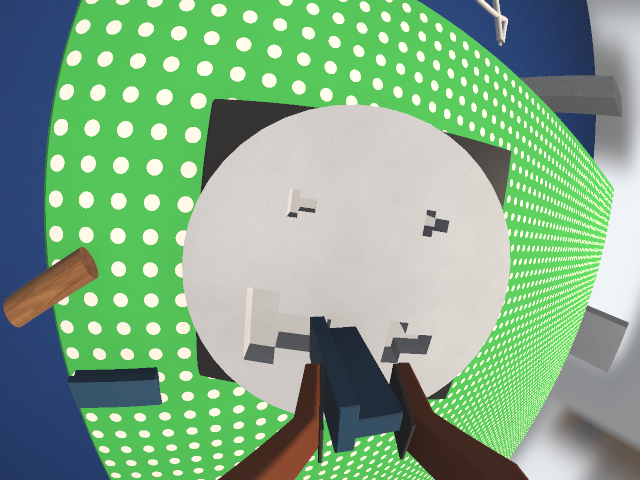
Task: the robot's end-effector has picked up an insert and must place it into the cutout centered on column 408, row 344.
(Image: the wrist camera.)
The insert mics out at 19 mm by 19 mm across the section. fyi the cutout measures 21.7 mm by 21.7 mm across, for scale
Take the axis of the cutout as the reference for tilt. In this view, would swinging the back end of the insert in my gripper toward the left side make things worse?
No

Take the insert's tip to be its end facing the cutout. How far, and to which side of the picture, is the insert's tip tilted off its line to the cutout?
8° to the left

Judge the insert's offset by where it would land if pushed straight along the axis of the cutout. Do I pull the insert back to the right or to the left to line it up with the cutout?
right

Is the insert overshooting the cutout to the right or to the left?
left

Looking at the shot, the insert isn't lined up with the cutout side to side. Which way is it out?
Left

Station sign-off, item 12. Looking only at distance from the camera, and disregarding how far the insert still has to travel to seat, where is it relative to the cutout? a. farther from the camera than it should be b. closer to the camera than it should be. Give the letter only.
b

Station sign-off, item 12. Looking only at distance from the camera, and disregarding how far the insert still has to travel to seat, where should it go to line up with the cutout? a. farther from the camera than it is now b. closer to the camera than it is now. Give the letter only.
a

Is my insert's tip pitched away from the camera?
No.

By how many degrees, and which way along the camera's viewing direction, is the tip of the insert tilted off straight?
4° toward the camera

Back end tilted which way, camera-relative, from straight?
Away from the camera.

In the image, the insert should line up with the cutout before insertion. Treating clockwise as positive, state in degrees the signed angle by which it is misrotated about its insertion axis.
-7°

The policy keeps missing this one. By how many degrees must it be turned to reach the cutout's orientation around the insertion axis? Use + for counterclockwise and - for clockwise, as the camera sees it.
-7°

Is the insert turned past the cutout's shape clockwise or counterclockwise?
counterclockwise
